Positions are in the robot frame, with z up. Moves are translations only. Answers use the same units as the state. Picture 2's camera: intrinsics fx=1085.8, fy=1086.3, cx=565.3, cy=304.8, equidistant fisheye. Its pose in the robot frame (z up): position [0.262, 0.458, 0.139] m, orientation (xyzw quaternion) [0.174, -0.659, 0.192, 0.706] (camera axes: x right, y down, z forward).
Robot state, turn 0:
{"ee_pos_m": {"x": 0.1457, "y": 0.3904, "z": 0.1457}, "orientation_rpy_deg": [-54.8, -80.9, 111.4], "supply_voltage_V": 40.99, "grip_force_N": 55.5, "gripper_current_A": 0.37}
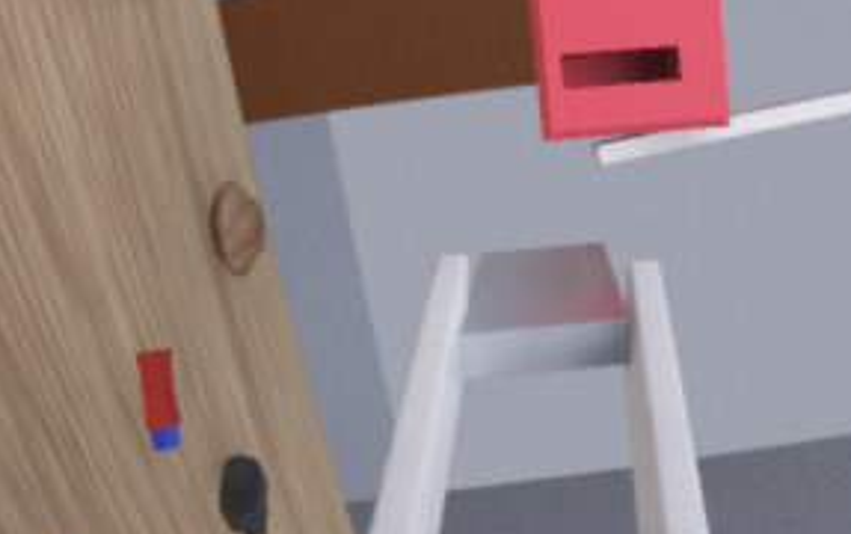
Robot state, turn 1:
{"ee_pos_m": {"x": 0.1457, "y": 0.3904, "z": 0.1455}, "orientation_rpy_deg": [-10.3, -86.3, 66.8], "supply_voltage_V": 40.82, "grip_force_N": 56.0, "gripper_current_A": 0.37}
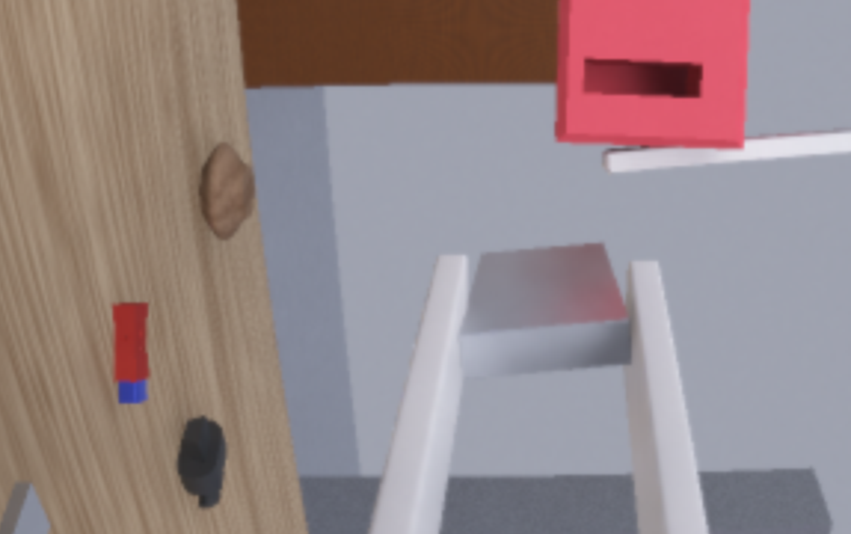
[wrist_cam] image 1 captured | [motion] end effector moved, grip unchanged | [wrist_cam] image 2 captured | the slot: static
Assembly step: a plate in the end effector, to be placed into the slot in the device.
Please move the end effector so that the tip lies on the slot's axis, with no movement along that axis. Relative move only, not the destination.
{"x": 0.0200, "y": -0.0217, "z": 0.0162}
